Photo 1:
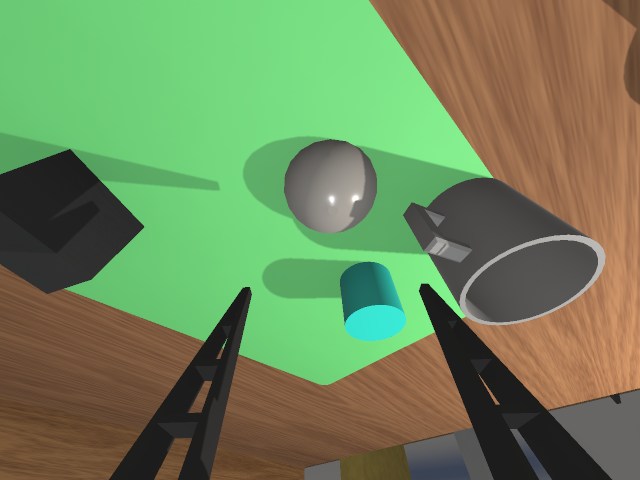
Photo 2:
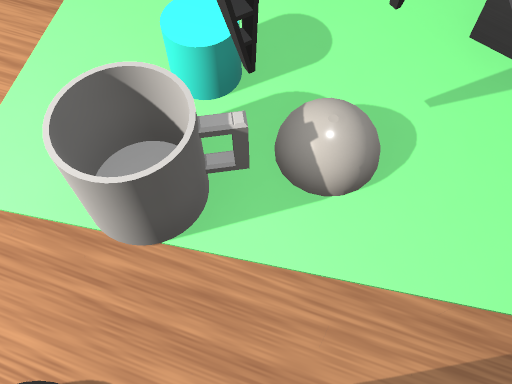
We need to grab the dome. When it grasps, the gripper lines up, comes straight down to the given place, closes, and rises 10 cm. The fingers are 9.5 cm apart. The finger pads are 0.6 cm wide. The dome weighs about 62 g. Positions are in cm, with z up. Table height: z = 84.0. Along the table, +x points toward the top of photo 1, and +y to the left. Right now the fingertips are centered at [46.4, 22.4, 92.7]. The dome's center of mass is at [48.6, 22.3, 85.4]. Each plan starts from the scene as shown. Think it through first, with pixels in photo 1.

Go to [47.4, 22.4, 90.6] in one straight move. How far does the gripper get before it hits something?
Path of the gripper's tip: [335, 289] to [333, 251]
Height above the table: 8.7 cm to 6.6 cm
Nothing is in the way.
Answer: All the way

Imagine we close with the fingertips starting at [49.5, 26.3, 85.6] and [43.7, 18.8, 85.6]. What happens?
Open fingertips: [275, 184] and [369, 247]
Their height above the table: 1.6 cm
Way in: clear.
The fingers overlap it by 1.8 cm from their tips.
They meet a corner or a slope.
That's too steep for friction to hold.
Answer: It slips out of the fingers as they lift.

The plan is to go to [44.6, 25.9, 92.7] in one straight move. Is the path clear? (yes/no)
Path of the gripper's tip: [335, 289] to [275, 310]
Height above the table: 8.7 cm to 8.7 cm
Nothing is in the way.
Answer: yes
